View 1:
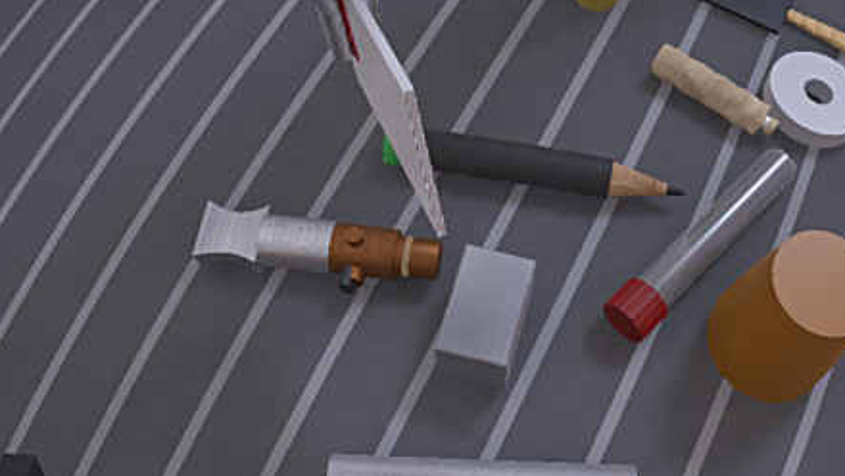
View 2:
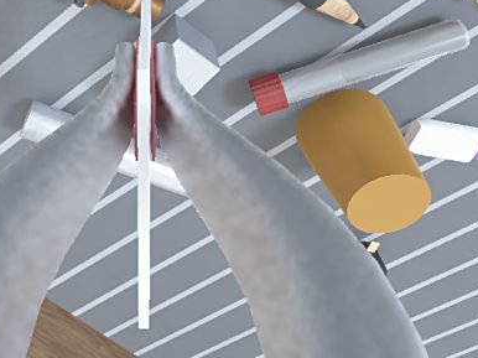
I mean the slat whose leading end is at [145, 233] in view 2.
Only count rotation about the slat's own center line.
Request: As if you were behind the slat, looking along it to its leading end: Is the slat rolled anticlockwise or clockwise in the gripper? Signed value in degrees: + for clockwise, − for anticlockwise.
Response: +1
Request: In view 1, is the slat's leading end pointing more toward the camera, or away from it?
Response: toward
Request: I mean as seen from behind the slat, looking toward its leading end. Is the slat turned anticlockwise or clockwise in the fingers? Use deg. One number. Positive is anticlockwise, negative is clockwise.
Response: -1
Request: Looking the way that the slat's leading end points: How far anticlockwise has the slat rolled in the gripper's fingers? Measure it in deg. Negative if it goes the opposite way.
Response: -1
